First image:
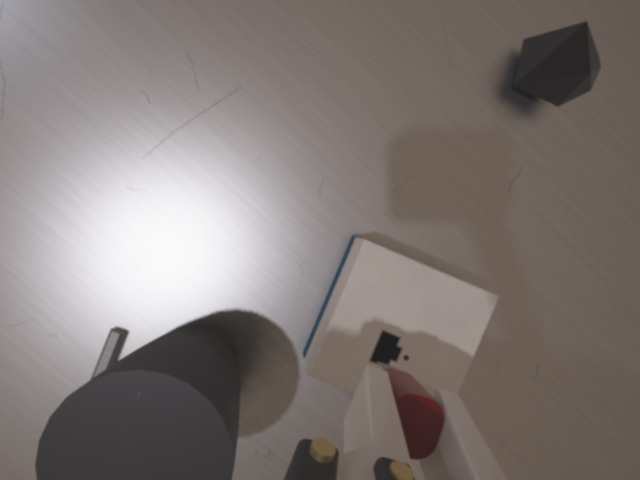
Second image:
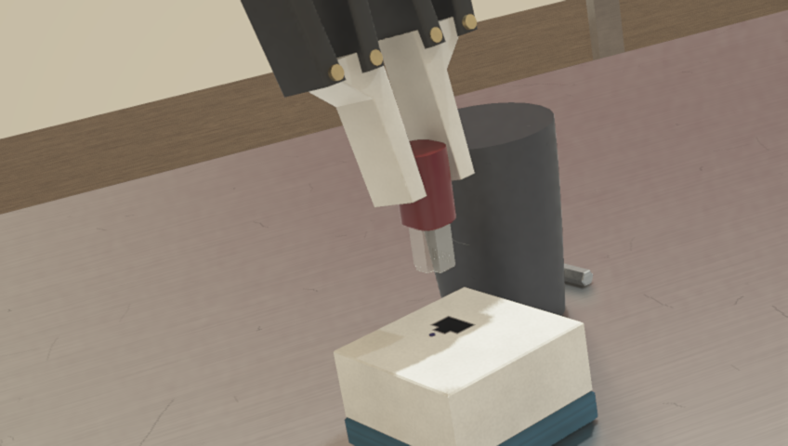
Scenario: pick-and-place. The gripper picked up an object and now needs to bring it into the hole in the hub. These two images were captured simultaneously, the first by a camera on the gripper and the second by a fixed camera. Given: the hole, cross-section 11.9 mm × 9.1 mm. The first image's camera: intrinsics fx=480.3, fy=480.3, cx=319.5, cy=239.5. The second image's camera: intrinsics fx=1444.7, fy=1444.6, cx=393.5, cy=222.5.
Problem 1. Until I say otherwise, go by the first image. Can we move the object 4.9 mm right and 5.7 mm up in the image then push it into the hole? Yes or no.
No. Tilt the object's rear end 2° down in the image, pivoting on its tip. Roll it 4° clockwise, as seen from its rear end. Then make that move, and guide it straight in.
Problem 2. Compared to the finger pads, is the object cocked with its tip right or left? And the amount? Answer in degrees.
0°
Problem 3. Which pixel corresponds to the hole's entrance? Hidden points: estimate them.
(385, 349)
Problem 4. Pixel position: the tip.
(381, 380)
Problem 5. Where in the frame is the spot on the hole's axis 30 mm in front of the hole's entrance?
(405, 375)
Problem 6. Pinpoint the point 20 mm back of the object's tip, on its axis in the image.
(395, 401)
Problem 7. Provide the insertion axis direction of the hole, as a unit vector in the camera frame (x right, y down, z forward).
[-0.07, -0.04, 1.00]
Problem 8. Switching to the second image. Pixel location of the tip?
(434, 265)
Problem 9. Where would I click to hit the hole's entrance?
(452, 324)
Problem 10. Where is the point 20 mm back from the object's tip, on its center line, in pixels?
(426, 205)
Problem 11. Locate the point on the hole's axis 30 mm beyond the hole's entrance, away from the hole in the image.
(438, 234)
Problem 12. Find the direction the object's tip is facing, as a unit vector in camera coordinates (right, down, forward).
[0.13, 0.92, 0.36]
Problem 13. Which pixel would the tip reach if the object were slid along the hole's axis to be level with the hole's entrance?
(443, 317)
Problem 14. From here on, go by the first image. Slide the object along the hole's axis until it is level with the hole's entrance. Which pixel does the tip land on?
(371, 365)
